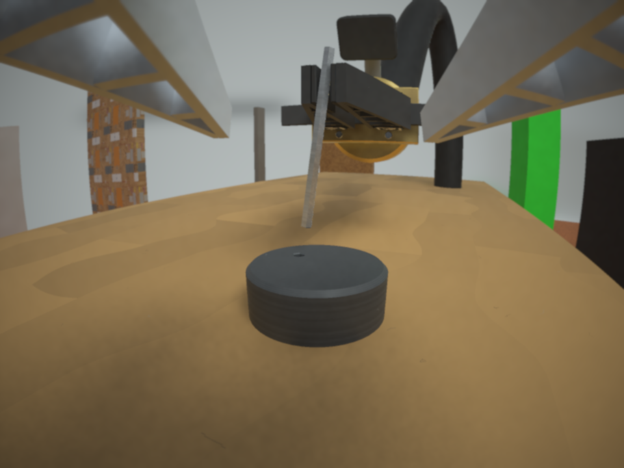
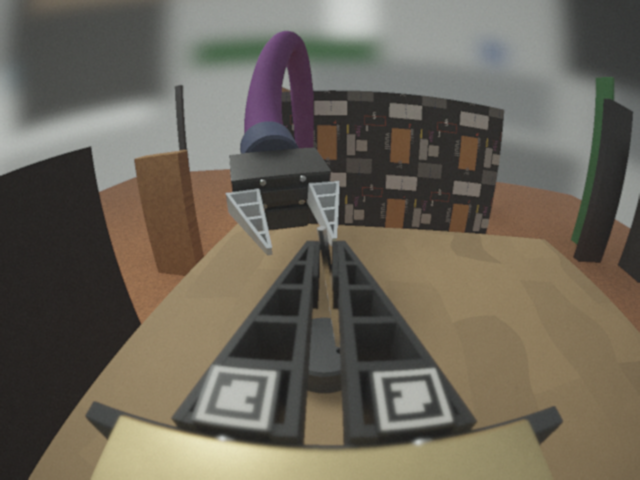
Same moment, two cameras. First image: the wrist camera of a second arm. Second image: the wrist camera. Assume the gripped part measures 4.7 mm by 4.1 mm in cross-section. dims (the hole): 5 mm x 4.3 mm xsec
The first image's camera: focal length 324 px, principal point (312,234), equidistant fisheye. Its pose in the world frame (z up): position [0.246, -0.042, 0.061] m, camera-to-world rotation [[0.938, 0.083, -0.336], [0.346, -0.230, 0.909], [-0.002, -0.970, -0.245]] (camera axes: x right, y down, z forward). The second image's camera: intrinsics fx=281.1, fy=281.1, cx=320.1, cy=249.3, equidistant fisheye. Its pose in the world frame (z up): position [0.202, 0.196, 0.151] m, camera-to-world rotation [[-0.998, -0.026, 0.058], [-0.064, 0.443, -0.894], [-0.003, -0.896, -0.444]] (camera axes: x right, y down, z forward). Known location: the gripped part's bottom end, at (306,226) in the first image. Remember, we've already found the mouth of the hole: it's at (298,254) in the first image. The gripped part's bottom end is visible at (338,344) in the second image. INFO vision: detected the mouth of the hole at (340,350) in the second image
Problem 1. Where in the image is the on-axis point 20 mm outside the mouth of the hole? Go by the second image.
(341,327)
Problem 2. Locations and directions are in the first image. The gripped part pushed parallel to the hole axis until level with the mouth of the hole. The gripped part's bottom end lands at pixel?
(306,251)
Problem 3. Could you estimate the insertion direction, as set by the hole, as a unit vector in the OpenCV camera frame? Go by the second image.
[0.00, 0.90, 0.44]
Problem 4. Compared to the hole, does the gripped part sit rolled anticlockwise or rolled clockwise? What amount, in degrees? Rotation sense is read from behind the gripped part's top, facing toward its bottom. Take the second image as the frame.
Unclear from this view: probably between 19° clockwise and 22° anticlockwise. I'd look again from closer, or from another side.
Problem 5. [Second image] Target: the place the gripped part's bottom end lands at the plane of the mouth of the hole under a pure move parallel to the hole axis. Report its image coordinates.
(338,356)
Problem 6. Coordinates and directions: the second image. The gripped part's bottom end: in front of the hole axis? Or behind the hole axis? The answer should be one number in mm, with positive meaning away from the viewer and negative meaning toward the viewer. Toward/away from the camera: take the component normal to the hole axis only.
-5
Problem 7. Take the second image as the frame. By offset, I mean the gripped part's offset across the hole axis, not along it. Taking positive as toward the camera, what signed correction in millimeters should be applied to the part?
-5 mm
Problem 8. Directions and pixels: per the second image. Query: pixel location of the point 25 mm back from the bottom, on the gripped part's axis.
(334,312)
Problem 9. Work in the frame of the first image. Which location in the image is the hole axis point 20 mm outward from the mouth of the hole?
(298,206)
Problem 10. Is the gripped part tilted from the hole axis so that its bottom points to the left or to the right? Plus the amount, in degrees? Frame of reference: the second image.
8° right
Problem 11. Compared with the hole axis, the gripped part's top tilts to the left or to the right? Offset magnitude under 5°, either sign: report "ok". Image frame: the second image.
Left
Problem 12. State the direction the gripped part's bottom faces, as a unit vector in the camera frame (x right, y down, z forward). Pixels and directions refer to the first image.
[-0.13, 0.95, 0.28]
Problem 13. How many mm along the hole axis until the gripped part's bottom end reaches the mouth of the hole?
11 mm
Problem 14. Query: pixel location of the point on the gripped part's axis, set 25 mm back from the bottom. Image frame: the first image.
(313,166)
